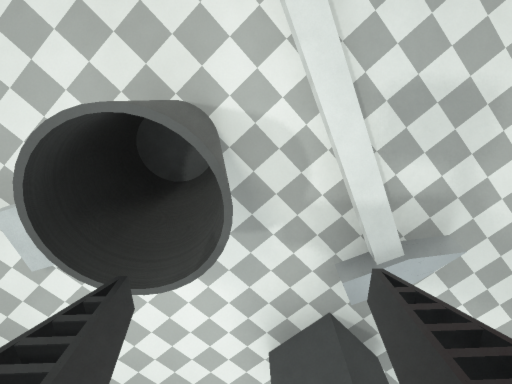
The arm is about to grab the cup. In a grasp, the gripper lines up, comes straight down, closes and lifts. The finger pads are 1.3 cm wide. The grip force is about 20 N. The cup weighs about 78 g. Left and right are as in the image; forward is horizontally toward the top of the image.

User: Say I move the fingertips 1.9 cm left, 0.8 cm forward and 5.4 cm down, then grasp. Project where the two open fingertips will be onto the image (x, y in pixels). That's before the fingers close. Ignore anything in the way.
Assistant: [124, 198] and [289, 194]

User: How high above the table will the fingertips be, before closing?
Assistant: 7.9 cm

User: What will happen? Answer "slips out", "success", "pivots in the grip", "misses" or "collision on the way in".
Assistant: success
